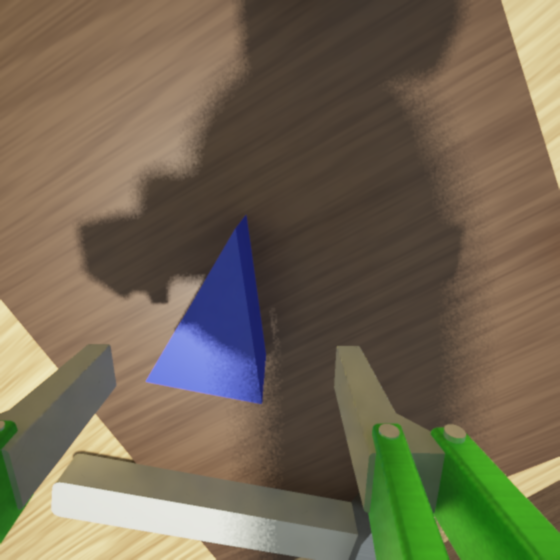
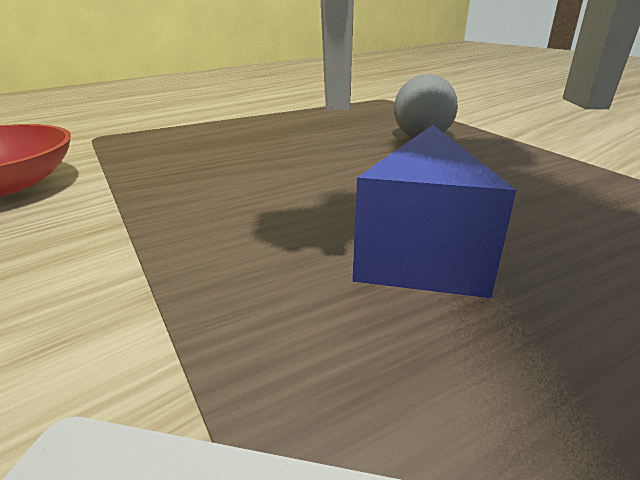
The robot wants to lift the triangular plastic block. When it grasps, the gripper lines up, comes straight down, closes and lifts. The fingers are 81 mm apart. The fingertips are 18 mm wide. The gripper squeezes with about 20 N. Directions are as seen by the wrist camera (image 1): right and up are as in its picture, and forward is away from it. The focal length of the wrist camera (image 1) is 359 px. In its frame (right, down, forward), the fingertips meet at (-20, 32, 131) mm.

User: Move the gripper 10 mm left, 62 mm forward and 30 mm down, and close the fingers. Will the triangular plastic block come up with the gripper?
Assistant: No

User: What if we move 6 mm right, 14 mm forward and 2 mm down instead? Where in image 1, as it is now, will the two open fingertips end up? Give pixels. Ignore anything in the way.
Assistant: (143, 363) and (343, 364)

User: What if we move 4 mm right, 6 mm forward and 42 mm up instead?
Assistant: (131, 251) and (342, 252)
